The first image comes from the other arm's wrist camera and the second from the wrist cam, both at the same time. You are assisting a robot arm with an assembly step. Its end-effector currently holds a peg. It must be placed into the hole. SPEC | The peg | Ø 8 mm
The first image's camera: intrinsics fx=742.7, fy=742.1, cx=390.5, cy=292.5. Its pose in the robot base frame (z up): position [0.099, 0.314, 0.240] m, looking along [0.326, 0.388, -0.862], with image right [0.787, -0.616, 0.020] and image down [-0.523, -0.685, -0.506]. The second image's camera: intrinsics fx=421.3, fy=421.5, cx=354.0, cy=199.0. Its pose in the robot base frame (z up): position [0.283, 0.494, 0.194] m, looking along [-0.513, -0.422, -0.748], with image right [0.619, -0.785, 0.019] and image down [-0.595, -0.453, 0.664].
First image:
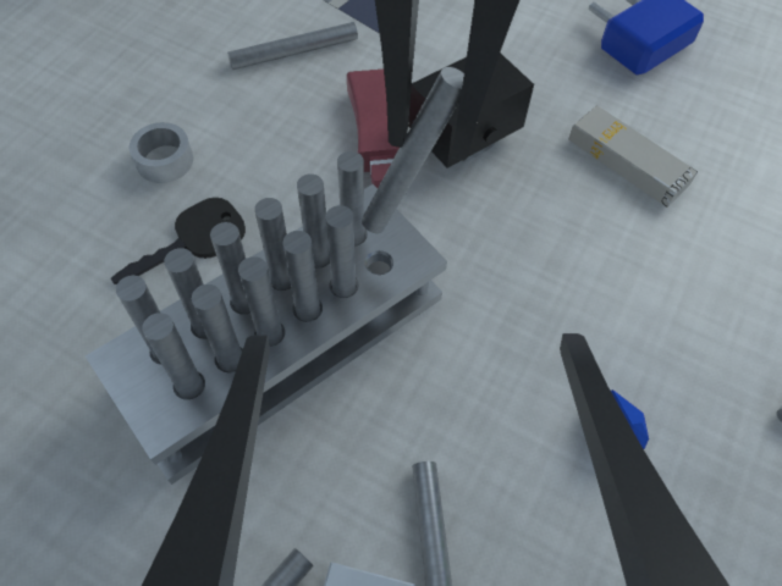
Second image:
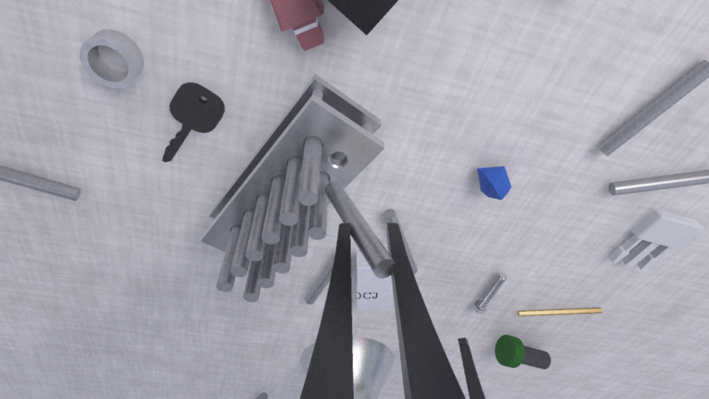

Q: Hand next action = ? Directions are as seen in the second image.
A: Tilt the peg's rear end 18° left and 12° away from the camera, pivoting on its tip. Move the peg 2.0 mm right. Then slide it straight in.
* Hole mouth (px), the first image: [379, 262]
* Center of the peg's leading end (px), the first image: [373, 223]
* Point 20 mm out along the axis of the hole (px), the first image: [379, 228]
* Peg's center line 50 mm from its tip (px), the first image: [440, 105]
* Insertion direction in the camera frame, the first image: [-0.02, 0.51, 0.86]
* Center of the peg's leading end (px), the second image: [333, 189]
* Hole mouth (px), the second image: [338, 159]
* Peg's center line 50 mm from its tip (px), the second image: [374, 252]
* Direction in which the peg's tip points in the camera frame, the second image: [-0.34, -0.47, 0.82]
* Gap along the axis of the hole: 22.2 mm
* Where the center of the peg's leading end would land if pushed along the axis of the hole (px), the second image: [334, 160]
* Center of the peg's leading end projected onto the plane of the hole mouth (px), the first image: [373, 261]

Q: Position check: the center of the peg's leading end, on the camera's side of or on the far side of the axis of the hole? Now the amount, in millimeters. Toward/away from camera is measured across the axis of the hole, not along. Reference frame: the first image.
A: Far side, 0.4 mm
